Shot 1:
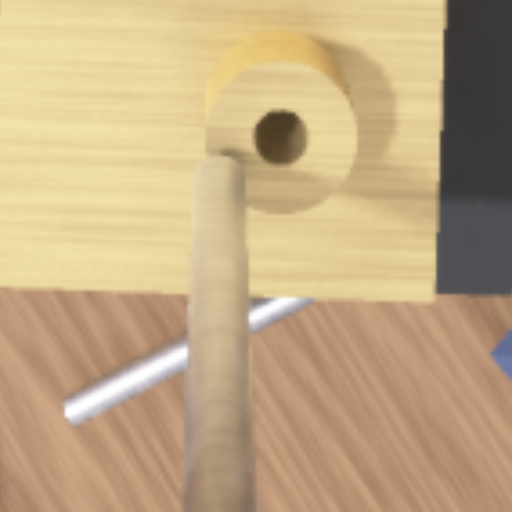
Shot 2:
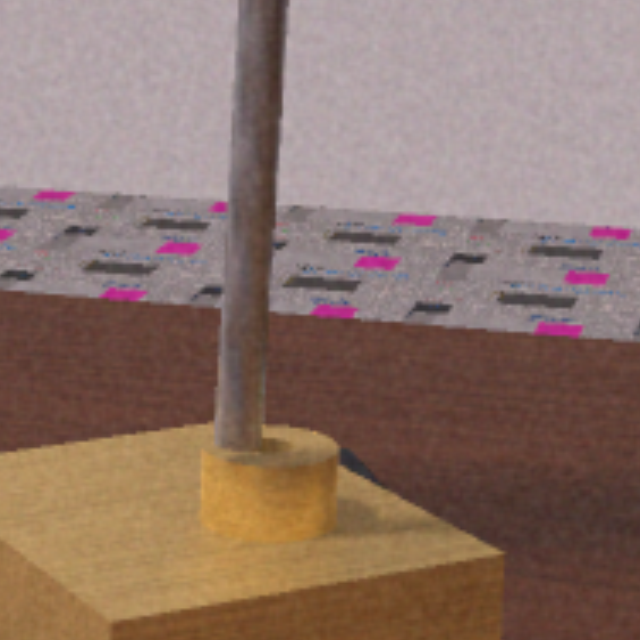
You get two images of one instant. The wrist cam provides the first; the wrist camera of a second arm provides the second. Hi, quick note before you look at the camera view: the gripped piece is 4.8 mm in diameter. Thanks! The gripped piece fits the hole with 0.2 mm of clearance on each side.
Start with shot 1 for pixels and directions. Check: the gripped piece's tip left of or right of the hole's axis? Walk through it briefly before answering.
Tip at (219, 180), hole at (281, 137)
Gap along the axis ≈ 2.0 mm
Pushed straight in, it lands at (219, 170)
Its miss has a component of 63.6 px left
Scale that way ≈ 10.88 px/mm
Offset = 63.6 / 10.88 = 5.8 mm
So: left
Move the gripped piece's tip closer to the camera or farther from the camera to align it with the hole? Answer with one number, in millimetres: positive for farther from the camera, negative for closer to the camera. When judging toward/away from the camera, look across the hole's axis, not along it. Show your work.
Shot 1: tip at (219, 180), hole at (281, 137)
Shot 2: tip at (237, 443), hole at (269, 445)
Let g be the gap along the axis, d the offset away from shot 1's camera, and s the offset to the right in shot 1
s ≈ -5.8 mm
In shot 1 it looks 3.0 mm out along the axis: 0.39 g + 0.92 d + 0.05 s = 3.0
In shot 2 it looks 0.2 mm out along the axis: 0.95 g - 0.25 d + 0.18 s = 0.2
Solving: g = 2.0 mm, d = 2.7 mm
So: -2.7
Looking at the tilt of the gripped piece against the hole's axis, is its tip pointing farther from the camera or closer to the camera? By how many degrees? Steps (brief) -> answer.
If it were straight, the gripped piece would be seen about 24° from end-on
It's seen about 28° from end-on
Its rear end leans 28 - 24 = 4° farther from the camera, so its tip points closer to the camera
So: closer, 4 degrees
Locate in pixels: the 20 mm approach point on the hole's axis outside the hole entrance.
(292, 246)
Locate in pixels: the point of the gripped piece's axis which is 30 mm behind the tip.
(219, 407)
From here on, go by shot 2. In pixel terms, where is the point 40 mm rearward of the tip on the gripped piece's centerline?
(260, 52)
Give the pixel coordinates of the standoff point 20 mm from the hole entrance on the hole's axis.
(273, 255)
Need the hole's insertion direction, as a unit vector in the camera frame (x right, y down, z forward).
[0.01, 0.97, 0.23]
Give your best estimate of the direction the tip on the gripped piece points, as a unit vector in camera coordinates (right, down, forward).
[-0.02, 0.95, 0.30]
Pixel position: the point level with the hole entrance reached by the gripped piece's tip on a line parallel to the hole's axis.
(237, 461)
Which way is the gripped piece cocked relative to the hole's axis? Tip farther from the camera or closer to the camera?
farther
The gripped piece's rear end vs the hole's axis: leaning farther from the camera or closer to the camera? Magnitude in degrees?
closer, 3 degrees
